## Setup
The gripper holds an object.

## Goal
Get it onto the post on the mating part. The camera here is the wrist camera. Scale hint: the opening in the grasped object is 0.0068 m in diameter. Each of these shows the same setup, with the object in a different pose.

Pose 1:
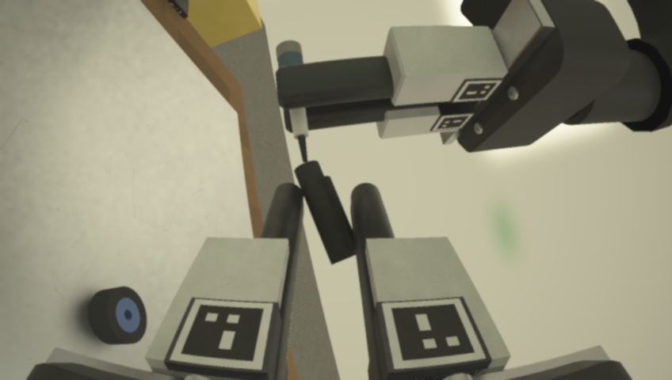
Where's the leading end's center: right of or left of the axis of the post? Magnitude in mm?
0.0 mm
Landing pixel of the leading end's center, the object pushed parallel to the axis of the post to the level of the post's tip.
(305, 162)

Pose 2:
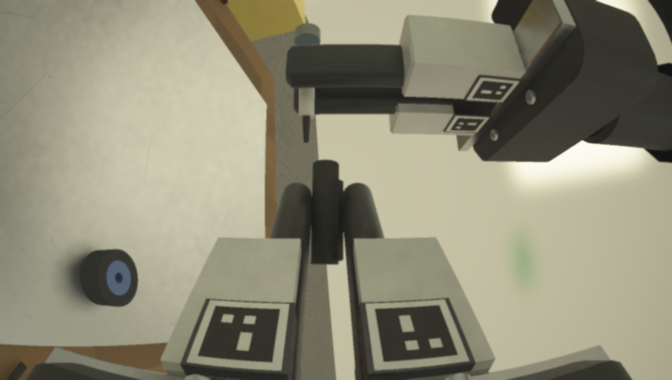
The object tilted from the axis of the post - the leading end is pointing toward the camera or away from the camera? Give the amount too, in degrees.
0°
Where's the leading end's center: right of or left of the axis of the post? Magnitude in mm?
Right, 7.0 mm
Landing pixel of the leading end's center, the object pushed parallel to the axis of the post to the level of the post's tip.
(325, 147)

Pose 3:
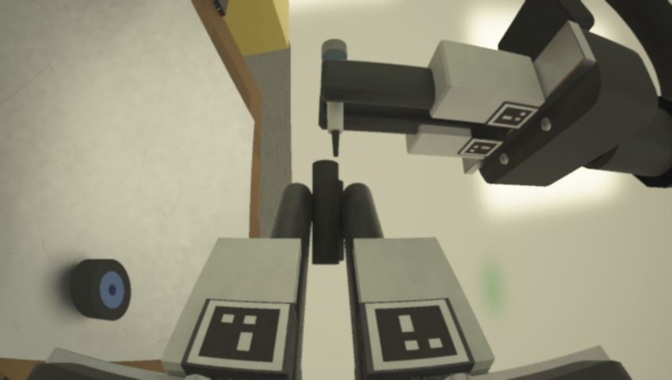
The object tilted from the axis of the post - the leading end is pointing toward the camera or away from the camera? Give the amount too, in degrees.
Toward, 5°
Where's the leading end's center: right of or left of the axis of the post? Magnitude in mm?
Left, 3.7 mm
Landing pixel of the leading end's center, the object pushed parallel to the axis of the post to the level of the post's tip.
(325, 161)

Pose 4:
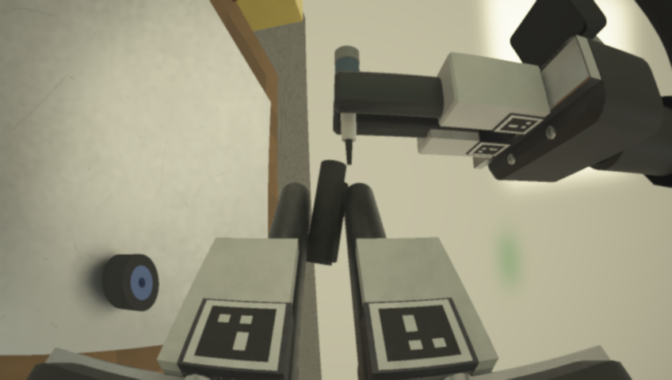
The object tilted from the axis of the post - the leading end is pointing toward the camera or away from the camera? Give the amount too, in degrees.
Away, 1°
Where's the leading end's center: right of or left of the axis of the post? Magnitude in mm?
Left, 5.7 mm
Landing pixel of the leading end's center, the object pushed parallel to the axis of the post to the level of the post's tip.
(333, 160)

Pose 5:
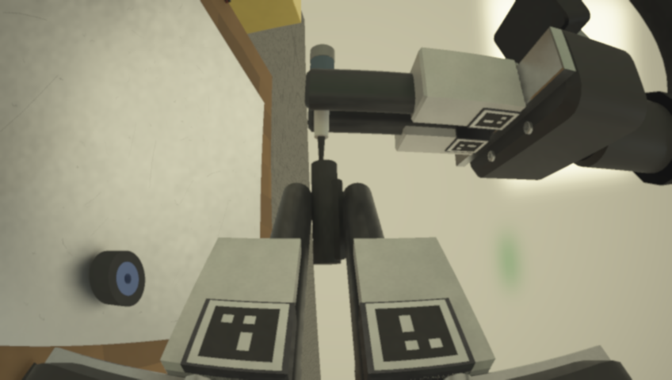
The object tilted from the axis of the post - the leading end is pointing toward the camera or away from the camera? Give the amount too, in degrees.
Away, 2°
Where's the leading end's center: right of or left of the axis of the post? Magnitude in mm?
Right, 1.0 mm
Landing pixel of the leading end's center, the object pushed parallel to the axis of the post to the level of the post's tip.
(323, 157)

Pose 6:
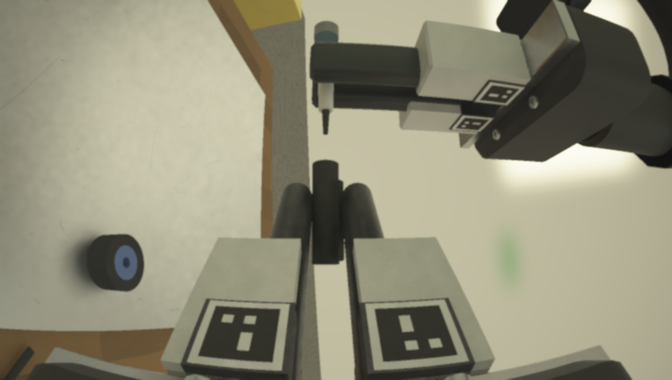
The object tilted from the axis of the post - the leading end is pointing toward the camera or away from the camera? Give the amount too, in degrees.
0°
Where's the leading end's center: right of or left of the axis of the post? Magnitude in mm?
0.0 mm
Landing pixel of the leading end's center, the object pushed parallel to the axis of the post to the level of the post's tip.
(325, 133)

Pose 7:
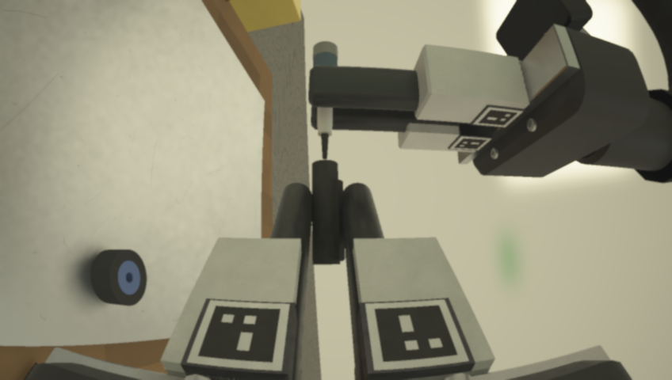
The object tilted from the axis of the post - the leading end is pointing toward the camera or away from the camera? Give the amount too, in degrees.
0°
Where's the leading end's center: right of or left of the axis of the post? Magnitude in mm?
0.0 mm
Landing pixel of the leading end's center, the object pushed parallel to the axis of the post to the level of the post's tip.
(324, 154)

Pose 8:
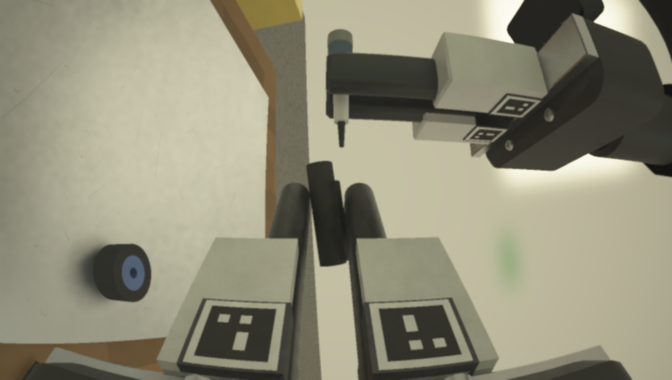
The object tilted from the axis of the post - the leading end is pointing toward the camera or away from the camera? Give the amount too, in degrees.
Toward, 7°
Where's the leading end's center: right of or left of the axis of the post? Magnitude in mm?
Left, 8.2 mm
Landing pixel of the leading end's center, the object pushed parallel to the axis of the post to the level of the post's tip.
(319, 145)
